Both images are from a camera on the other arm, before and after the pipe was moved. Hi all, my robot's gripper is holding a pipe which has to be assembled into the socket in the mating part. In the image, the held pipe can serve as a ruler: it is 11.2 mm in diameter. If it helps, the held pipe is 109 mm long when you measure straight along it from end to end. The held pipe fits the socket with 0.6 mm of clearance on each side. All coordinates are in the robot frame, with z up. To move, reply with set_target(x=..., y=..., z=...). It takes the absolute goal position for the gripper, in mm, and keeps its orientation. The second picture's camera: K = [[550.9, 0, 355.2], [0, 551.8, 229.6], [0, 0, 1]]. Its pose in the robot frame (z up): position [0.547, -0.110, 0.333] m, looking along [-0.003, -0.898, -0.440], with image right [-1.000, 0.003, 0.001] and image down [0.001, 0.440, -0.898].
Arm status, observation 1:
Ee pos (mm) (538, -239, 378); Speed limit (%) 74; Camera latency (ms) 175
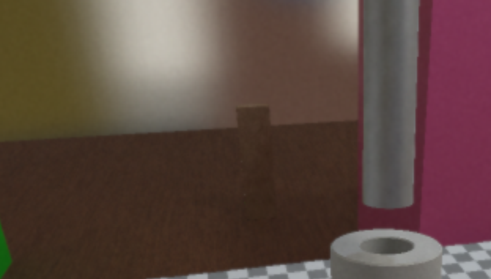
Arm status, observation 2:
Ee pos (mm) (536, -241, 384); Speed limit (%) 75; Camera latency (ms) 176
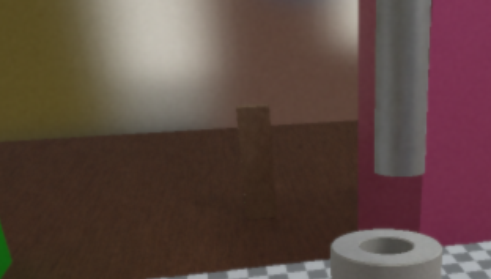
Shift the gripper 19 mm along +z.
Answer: set_target(x=536, y=-241, z=403)
